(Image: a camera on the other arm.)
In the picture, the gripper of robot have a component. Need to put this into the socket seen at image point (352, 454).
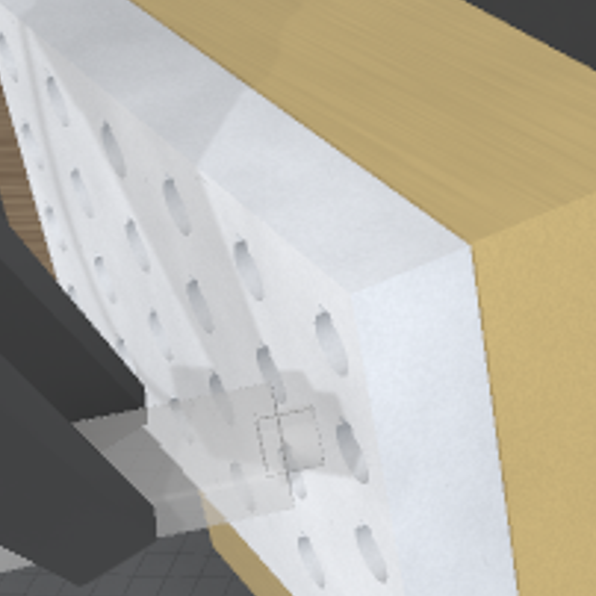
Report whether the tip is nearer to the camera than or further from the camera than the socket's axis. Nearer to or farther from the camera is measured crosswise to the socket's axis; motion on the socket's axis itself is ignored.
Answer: Nearer

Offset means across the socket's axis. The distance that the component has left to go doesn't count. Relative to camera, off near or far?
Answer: Near

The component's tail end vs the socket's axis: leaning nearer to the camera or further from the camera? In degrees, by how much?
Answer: 18 deg further

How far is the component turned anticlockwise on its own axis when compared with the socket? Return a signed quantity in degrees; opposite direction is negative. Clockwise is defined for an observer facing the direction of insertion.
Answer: -7

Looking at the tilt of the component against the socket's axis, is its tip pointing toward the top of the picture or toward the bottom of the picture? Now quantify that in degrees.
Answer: 12 deg down

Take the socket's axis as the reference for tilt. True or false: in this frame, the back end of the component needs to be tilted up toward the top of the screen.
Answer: False
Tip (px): (319, 436)
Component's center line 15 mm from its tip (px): (216, 457)
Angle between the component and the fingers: 64 deg
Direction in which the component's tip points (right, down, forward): [0.96, -0.20, 0.18]
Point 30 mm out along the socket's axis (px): (170, 537)
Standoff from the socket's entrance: 6.0 mm
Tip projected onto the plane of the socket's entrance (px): (354, 420)
